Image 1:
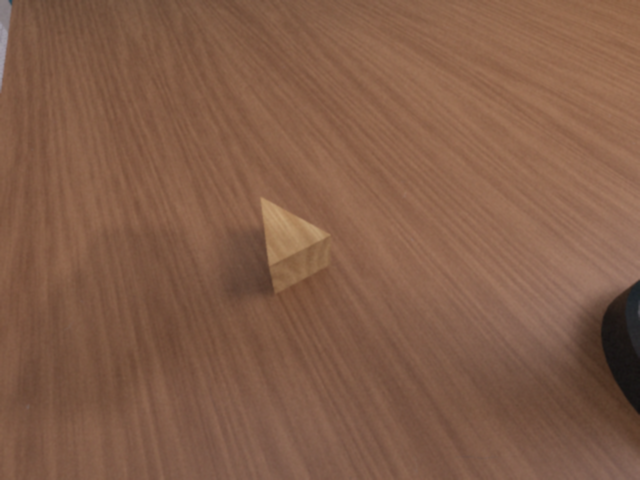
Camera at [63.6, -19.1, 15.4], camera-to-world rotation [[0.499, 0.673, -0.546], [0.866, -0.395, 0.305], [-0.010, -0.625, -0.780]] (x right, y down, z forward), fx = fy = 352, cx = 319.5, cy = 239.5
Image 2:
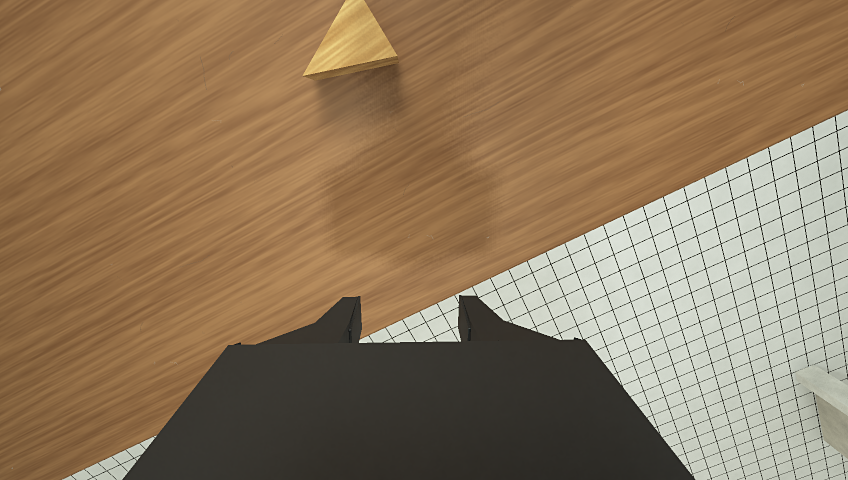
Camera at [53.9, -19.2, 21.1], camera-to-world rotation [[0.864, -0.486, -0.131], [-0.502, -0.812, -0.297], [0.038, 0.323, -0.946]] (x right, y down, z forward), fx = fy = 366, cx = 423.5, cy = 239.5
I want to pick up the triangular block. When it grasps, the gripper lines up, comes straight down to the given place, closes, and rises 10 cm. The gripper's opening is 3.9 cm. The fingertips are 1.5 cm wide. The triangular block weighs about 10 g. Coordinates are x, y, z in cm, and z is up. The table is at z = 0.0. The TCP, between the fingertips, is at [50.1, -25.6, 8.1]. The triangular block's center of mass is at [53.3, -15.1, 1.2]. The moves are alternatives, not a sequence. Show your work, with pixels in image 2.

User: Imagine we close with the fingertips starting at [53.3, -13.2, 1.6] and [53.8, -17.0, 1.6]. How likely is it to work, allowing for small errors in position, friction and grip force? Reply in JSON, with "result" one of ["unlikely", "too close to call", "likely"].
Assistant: Open fingertips: [330, 1] and [384, 76]
Their height above the table: 1.6 cm
Way in: clear.
The fingers overlap it by 0.8 cm from their tips.
Width at the pads: 2.9 cm
Once gripped, the pads press on it about 20° from head-on.
Weight: about 10 g
Center of mass: [355, 44], 0.3 cm horizontally from the middle of where it's gripped
The pads can hold that.
Answer: {"result": "likely"}

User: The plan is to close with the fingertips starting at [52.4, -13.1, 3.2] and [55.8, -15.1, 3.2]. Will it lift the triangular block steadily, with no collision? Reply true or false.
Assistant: Open fingertips: [304, 2] and [397, 4]
Their height above the table: 3.2 cm
Way in: clear.
Between the pads: nothing. They close 0.7 cm short of it.
Answer: false

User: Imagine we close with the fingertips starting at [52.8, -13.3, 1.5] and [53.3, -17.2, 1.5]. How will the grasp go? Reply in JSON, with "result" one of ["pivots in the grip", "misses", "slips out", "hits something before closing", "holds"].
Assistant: Open fingertips: [324, 11] and [378, 85]
Their height above the table: 1.5 cm
Way in: clear.
The fingers overlap it by 0.9 cm from their tips.
Width at the pads: 2.5 cm
Once gripped, the pads press on it about 20° from head-on.
Weight: about 10 g
Center of mass: [355, 44], 0.2 cm horizontally from the middle of where it's gripped
The pads can hold that.
Answer: {"result": "holds"}

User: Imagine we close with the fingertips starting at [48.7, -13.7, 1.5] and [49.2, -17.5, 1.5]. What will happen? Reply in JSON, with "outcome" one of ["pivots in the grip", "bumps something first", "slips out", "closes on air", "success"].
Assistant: Open fingertips: [257, 67] and [312, 135]
Their height above the table: 1.5 cm
Way in: clear.
Between the pads: nothing. They close 0.9 cm to the side of it.
Answer: {"outcome": "closes on air"}
